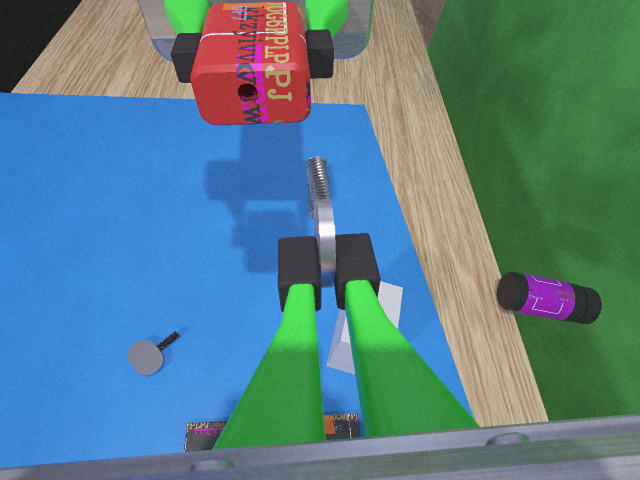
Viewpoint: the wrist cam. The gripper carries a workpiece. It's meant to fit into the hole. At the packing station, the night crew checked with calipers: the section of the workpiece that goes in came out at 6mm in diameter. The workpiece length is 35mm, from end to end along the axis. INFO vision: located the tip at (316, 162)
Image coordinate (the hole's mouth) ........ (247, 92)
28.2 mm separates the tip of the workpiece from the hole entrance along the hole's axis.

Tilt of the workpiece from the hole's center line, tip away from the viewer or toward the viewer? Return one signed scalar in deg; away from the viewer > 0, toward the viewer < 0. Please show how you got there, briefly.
If it were straight, the workpiece would be seen about 40° from end-on
It's seen about 52° from end-on
Its tail end leans 52 - 40 = 12° away from the viewer, so its tip points toward the viewer
Answer: -12
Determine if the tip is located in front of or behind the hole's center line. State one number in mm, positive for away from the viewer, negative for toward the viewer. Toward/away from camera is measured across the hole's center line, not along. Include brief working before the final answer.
Tip at (316, 162), hole at (247, 92)
Gap along the axis ≈ 28.2 mm
Pushed straight in, it lands at (310, 106)
Its miss has a component of 12.5 px away from the viewer
Scale that way ≈ 2.84 px/mm
Offset = 12.5 / 2.84 = 4.4 mm
Answer: 4.4
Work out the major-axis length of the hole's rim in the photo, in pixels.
21
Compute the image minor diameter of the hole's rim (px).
18
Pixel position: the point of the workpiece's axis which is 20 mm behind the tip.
(321, 224)
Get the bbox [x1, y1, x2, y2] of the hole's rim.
[237, 83, 258, 102]
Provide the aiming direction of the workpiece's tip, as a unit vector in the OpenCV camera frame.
[-0.08, -0.90, 0.43]
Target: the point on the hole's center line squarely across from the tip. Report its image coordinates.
(243, 149)
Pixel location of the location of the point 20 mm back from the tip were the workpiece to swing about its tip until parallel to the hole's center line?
(322, 215)
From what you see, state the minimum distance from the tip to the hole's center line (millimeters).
20.4
